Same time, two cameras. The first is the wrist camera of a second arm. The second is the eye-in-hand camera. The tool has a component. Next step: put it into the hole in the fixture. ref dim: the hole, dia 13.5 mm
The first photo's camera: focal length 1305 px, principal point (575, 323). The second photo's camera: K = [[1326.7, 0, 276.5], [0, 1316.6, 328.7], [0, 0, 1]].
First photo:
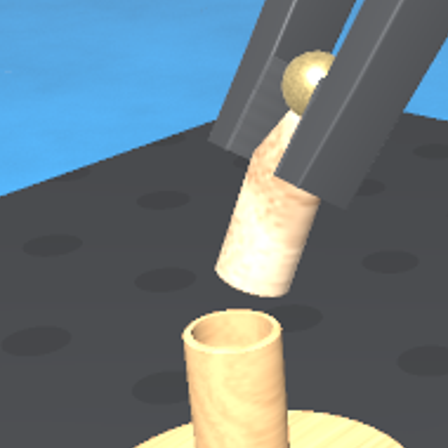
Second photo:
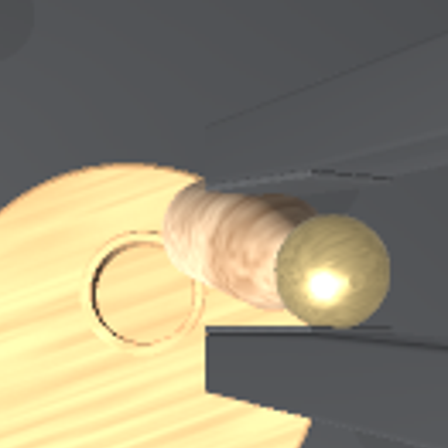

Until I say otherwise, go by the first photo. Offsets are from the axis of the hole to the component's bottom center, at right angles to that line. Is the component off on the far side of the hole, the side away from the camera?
Yes

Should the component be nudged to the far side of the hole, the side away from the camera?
No

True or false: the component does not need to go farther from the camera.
True

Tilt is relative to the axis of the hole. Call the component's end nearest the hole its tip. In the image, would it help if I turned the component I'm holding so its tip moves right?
Yes

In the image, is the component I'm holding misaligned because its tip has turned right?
No

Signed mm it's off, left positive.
-4.0 mm

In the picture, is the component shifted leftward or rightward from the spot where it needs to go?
It's shifted rightward.

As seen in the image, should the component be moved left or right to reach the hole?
Left
